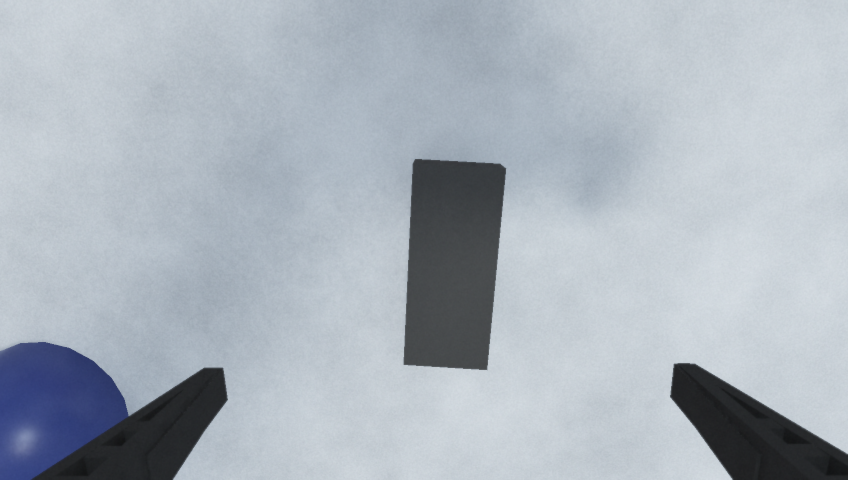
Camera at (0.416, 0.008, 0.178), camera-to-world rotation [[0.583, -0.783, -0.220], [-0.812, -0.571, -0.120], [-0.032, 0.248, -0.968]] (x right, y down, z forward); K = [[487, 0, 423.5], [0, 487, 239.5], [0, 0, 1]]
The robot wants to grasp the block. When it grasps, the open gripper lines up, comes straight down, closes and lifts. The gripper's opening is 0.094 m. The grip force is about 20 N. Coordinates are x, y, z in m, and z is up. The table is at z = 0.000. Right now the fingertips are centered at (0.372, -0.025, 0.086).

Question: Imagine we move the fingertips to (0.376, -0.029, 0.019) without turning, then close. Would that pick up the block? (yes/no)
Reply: no

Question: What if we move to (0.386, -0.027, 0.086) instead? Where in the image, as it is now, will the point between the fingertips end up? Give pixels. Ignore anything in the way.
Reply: (489, 337)

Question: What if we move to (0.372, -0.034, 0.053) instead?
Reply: (468, 336)

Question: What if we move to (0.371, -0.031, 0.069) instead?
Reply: (458, 360)

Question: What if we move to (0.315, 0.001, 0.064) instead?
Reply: (241, 439)

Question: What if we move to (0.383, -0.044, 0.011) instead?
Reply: (501, 277)

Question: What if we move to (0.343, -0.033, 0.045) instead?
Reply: (406, 392)

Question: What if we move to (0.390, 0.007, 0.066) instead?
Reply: (375, 208)
